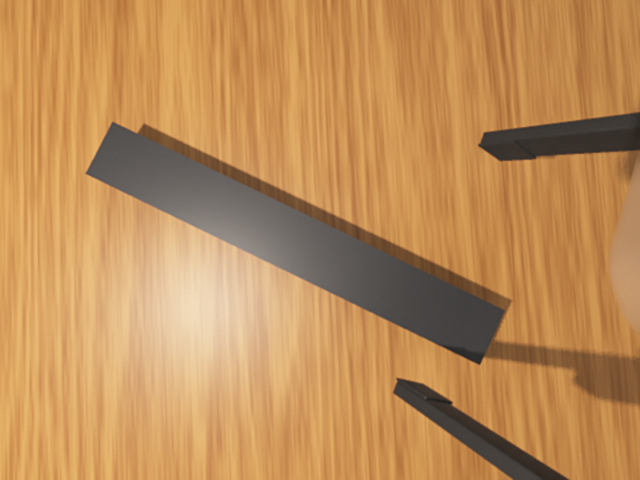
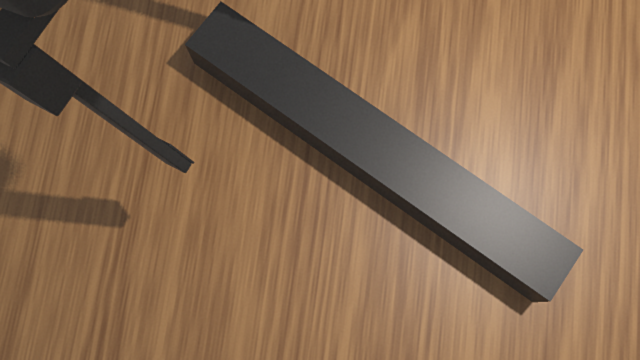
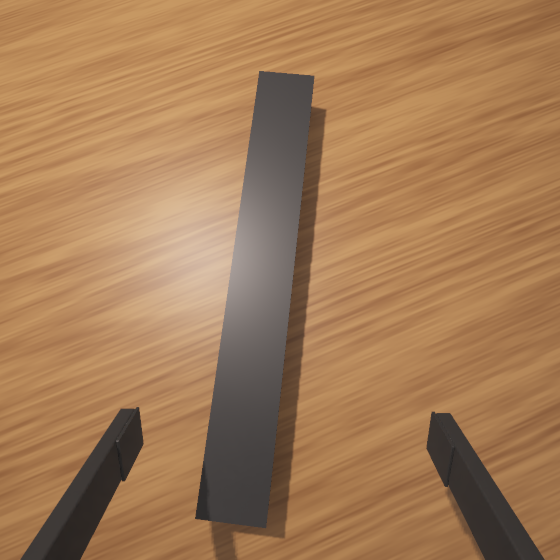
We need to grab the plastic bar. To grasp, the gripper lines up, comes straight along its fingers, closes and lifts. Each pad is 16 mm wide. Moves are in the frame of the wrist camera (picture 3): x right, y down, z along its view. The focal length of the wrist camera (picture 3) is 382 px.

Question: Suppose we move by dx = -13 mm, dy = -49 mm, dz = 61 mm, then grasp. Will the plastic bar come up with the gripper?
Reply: Yes.
